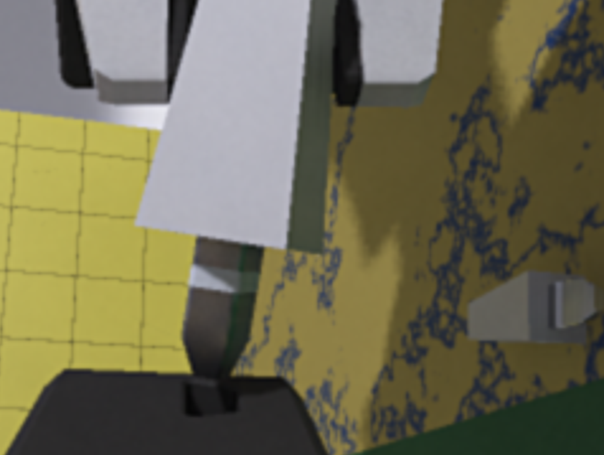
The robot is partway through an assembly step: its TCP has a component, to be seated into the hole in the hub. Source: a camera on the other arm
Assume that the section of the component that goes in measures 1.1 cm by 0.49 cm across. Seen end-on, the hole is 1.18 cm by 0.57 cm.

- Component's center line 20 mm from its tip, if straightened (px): (223, 187)
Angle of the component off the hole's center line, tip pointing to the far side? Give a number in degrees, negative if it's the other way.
-7
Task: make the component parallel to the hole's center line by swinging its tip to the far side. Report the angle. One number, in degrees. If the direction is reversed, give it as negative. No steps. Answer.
7
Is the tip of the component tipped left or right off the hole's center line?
Left
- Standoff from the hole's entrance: 1.8 mm
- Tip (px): (213, 375)
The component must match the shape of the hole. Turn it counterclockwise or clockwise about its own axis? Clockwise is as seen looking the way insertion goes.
Counterclockwise
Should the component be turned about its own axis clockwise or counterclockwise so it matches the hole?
Counterclockwise
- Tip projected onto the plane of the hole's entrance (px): (212, 391)
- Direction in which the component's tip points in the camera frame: [-0.16, 0.98, 0.11]
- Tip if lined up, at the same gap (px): (213, 380)
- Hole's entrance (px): (212, 397)
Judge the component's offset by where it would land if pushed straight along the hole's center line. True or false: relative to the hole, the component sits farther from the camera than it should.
True
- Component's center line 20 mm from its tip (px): (243, 190)
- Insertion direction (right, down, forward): [-0.05, 0.97, 0.22]
